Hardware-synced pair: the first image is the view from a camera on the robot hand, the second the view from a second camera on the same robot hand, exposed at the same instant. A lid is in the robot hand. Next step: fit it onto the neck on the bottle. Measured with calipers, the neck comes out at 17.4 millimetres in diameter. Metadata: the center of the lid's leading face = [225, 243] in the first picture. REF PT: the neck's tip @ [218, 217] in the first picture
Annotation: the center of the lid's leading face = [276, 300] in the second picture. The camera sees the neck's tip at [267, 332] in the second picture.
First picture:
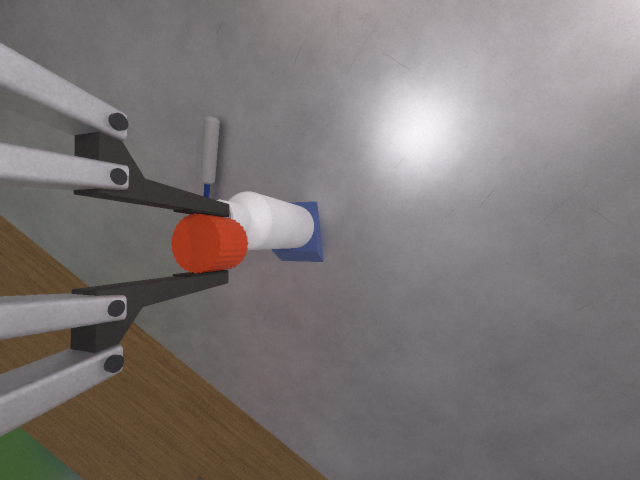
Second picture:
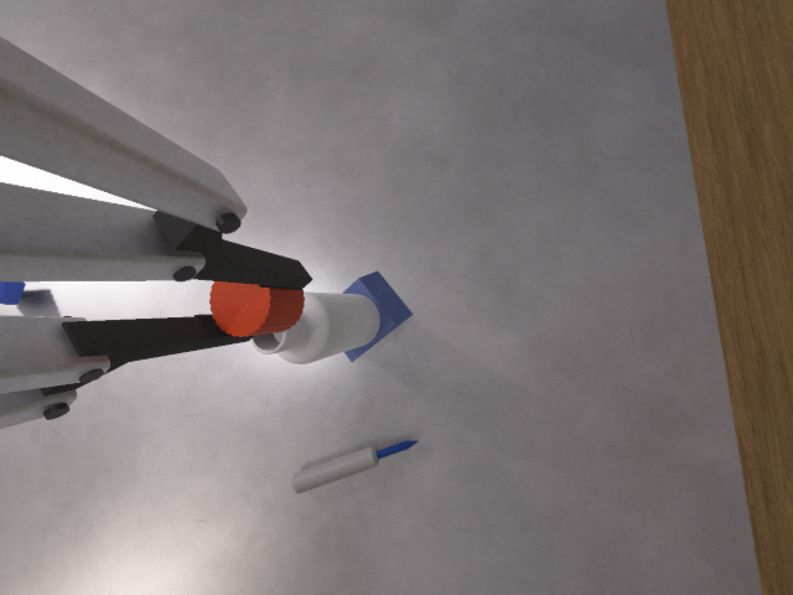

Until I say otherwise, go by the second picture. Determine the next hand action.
Move the lid 1.2 cm toward the bottom of the picture and 0.7 cm further from the camera. Then push it straight on.
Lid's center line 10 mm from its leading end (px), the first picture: [211, 243]
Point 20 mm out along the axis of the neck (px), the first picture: [187, 213]
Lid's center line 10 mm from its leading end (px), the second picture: [259, 300]
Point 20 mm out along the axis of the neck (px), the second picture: [229, 337]
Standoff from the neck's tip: 0.2 cm
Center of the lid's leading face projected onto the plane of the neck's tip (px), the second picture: [280, 300]
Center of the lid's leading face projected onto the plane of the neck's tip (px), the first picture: [228, 243]
